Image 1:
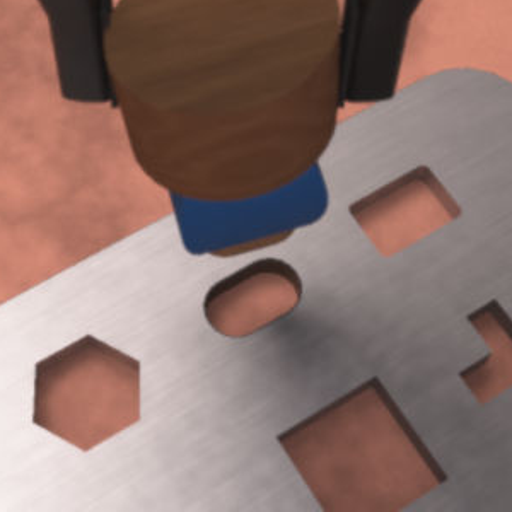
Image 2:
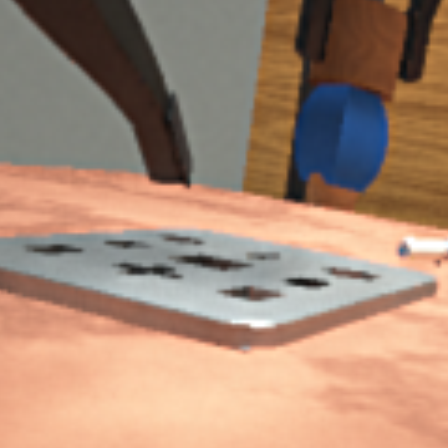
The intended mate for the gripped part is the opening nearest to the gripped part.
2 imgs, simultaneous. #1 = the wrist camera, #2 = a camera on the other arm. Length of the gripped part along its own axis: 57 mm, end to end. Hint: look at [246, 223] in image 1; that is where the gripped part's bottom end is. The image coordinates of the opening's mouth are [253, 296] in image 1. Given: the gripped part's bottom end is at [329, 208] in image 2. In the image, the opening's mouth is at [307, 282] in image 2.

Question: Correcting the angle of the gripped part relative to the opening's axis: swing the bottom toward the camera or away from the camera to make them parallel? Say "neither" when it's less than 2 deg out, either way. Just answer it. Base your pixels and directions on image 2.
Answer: Away
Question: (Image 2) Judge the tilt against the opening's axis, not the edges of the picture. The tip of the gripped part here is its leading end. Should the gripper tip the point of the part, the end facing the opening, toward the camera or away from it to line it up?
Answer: Away from it
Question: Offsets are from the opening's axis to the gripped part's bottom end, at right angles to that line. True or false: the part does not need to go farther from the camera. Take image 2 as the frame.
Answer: False
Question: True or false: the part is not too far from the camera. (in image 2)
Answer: True
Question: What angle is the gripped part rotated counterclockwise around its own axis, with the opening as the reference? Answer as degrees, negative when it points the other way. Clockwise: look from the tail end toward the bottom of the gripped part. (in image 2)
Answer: -17
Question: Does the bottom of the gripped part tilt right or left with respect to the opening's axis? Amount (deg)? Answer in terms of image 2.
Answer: Left, 3 deg
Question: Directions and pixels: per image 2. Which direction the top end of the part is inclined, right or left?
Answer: It is inclined to the right.
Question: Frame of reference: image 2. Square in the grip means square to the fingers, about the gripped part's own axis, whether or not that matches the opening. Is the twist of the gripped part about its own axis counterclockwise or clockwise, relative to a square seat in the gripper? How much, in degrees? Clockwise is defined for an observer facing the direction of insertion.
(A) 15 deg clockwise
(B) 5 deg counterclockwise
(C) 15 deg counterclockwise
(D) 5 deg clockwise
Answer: C
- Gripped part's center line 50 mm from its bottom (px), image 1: [225, 59]
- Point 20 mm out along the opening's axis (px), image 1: [259, 245]
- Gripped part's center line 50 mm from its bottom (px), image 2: [361, 34]
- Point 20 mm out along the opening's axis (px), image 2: [316, 212]
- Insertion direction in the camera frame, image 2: [-0.14, 0.99, 0.04]
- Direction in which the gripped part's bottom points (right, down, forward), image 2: [-0.18, 0.98, -0.05]
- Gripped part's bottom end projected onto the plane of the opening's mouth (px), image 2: [318, 284]
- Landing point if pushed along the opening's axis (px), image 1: [240, 281]
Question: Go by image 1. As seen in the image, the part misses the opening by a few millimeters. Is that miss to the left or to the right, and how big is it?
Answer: To the left, 2.4 mm
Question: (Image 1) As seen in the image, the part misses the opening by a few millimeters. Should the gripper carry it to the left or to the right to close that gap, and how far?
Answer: To the right, 2.4 mm
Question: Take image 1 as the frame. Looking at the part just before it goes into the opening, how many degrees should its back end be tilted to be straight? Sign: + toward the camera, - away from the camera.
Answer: -4°
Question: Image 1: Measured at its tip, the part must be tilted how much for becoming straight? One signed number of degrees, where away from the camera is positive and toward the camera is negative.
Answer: -4°
